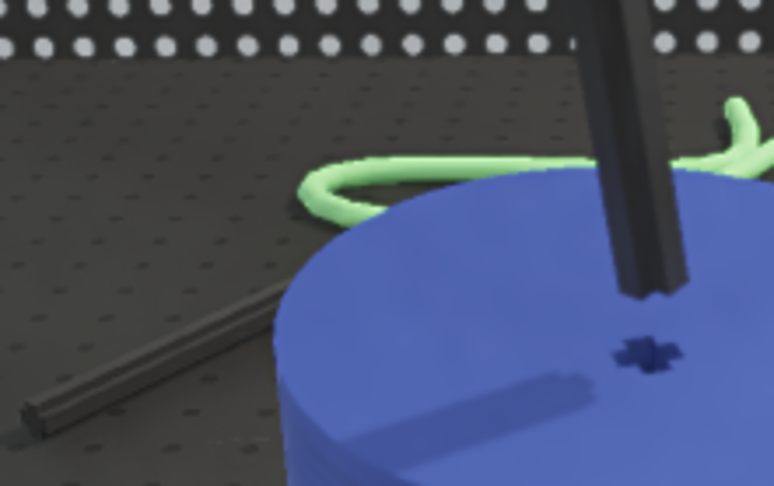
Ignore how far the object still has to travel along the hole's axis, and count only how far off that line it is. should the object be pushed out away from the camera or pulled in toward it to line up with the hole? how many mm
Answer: pushed out away from the camera, 1.2 mm
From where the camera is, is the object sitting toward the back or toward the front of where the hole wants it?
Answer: front
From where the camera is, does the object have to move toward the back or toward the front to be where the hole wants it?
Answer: back
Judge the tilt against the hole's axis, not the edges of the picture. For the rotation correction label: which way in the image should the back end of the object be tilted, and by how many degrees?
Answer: Right, 10°
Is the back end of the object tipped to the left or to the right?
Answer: left
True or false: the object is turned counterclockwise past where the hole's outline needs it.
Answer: True
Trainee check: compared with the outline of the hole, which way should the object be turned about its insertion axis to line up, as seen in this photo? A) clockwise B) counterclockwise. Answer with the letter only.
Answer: A
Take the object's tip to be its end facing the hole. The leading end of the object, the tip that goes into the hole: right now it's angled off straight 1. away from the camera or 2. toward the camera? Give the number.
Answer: 1
